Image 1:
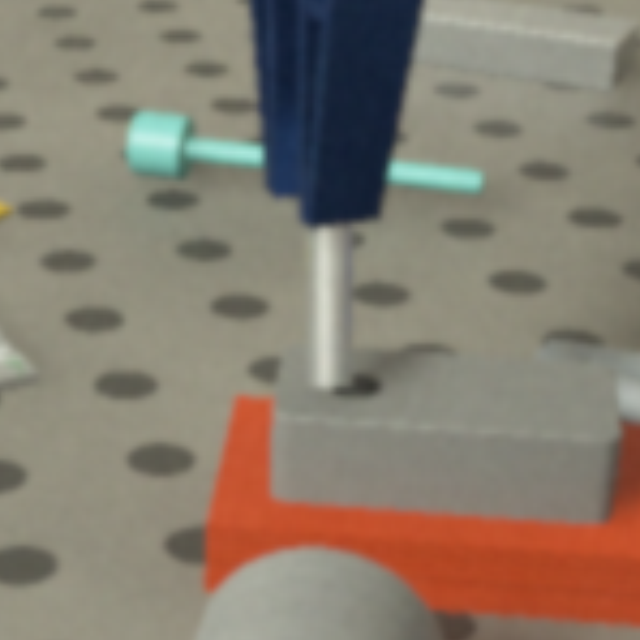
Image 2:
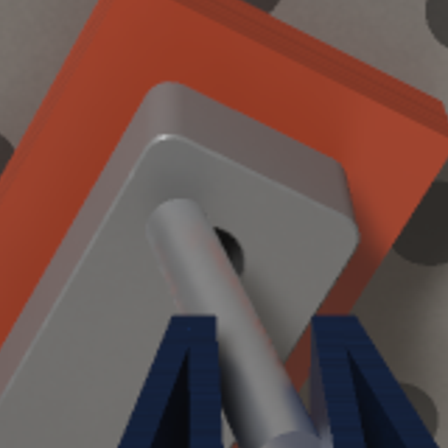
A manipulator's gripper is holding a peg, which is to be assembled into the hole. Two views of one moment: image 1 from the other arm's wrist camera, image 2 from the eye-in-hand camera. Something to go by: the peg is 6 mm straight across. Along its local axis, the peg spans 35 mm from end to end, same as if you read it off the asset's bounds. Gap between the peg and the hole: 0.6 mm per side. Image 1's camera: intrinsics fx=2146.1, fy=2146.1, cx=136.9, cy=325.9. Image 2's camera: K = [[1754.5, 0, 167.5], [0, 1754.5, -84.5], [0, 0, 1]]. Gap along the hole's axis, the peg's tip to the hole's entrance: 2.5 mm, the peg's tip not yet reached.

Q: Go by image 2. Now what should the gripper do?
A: Tilt the peg's tail end 14° left and 4° to the near side, pivoting on its tip. Shift the peg 0.27 cm right and 0.51 cm to the far side. Then slide it straight in.
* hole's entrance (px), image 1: [354, 385]
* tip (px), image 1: [329, 382]
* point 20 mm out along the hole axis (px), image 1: [361, 248]
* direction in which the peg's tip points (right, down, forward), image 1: [0.01, 0.98, 0.18]
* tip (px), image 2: [176, 226]
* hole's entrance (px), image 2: [205, 262]
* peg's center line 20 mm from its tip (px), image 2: [235, 351]
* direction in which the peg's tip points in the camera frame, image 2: [-0.24, -0.36, 0.90]
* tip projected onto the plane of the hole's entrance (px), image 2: [176, 214]
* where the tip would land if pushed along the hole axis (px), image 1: [328, 399]
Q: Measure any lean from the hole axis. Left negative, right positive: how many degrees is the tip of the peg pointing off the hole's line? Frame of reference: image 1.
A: 3°
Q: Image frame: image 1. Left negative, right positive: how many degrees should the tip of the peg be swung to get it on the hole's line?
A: -3°
